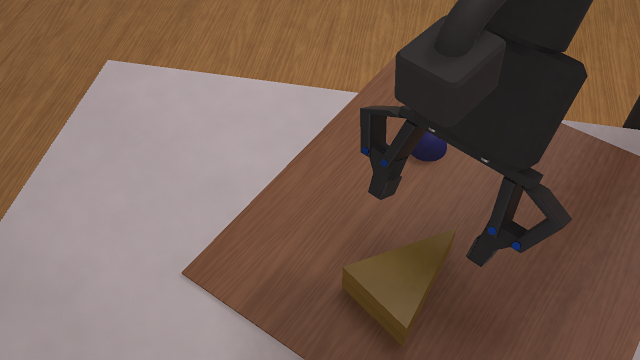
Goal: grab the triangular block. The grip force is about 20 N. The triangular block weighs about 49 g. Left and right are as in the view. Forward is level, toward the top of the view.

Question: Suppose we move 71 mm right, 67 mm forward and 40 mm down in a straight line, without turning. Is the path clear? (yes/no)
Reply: yes
